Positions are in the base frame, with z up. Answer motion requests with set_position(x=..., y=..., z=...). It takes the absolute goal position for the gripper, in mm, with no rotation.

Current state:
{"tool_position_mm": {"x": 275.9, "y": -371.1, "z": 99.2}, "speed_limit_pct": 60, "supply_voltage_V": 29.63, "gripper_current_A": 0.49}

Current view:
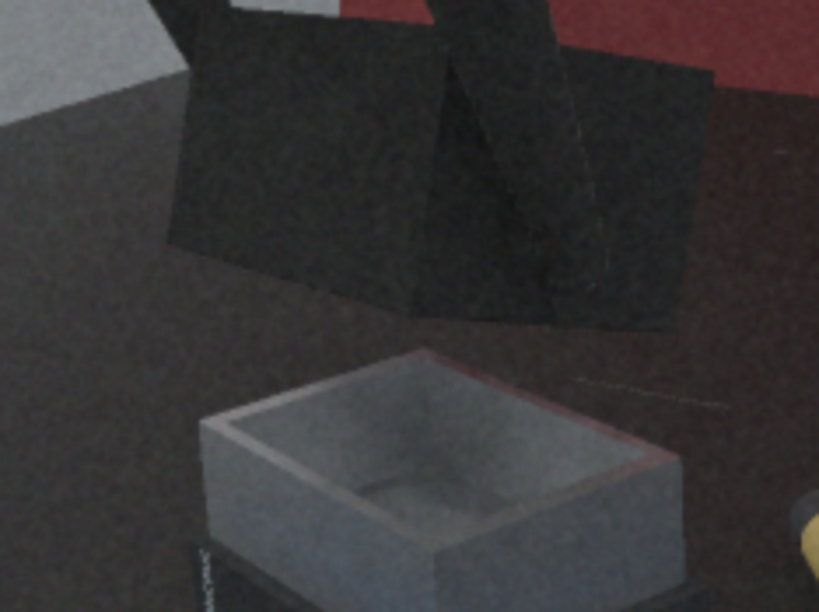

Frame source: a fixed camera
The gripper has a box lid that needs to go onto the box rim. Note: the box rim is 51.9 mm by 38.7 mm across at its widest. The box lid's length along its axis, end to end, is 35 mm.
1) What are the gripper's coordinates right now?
{"x": 275.9, "y": -371.1, "z": 99.2}
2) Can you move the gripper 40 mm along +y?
set_position(x=275.9, y=-331.1, z=99.2)
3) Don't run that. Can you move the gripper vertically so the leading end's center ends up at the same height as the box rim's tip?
set_position(x=275.9, y=-371.1, z=84.7)
